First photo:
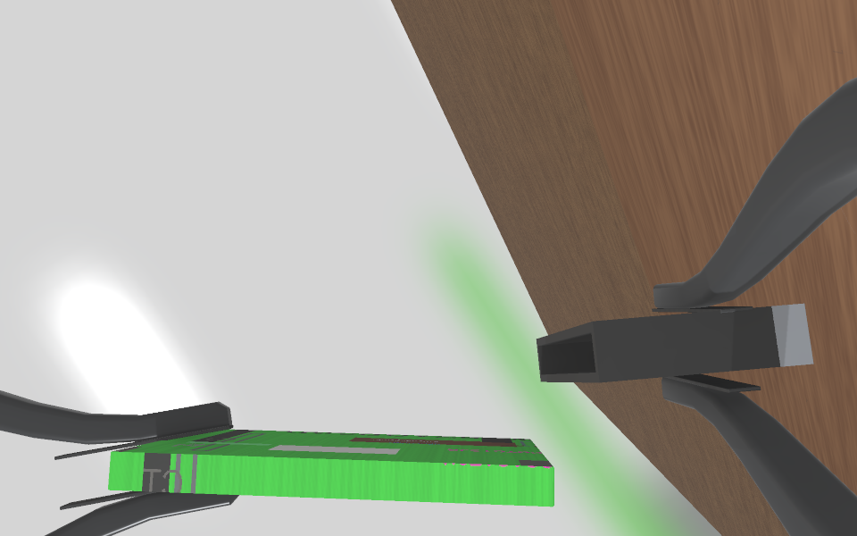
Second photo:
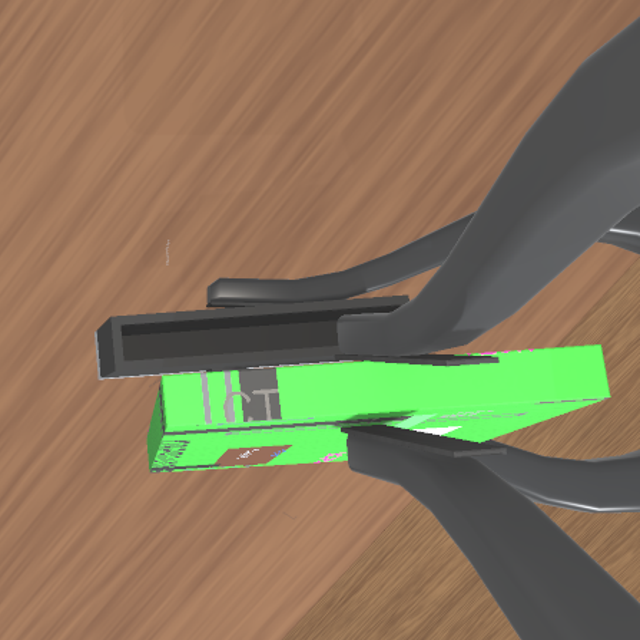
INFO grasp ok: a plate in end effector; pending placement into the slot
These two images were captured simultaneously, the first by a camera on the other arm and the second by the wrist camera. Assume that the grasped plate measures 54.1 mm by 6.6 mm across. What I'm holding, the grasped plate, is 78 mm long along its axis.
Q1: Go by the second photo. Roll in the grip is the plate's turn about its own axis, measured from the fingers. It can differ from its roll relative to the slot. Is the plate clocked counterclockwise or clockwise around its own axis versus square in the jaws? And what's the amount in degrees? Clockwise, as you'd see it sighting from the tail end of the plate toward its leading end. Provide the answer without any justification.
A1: 0 deg
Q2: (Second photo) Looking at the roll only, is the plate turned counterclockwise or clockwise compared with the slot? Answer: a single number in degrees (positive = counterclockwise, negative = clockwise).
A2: -1
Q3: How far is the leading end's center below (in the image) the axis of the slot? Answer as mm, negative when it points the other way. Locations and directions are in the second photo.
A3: 21.8
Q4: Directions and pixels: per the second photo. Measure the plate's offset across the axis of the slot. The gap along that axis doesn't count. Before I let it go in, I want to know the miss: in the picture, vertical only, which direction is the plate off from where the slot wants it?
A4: Down
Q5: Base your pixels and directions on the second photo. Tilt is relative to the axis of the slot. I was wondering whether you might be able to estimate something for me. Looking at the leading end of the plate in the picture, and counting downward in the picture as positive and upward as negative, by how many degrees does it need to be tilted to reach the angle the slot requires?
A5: -6°
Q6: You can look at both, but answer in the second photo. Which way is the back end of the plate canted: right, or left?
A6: It's canted left.
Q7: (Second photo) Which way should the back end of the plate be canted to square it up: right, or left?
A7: It should be canted right.
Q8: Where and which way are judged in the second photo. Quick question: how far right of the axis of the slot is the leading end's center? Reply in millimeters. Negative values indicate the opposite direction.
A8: 3.6
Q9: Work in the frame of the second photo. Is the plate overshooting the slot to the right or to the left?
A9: right
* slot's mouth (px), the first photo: [562, 356]
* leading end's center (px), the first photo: [540, 467]
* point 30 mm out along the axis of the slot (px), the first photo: [421, 369]
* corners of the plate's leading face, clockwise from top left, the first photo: [531, 439], [554, 466], [554, 506], [530, 467]
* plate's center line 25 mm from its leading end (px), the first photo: [419, 462]
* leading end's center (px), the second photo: [293, 446]
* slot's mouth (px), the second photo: [262, 332]
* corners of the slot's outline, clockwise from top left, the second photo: [120, 324], [400, 304], [404, 340], [123, 361]
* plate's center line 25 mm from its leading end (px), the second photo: [314, 431]
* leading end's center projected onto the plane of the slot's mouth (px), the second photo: [284, 445]
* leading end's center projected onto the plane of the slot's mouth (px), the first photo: [575, 463]
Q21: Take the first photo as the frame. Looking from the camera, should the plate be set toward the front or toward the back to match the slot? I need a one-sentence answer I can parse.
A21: It should be set toward the back.
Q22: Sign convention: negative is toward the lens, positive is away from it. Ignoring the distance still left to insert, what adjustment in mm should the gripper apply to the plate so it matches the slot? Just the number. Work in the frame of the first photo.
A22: 0.9
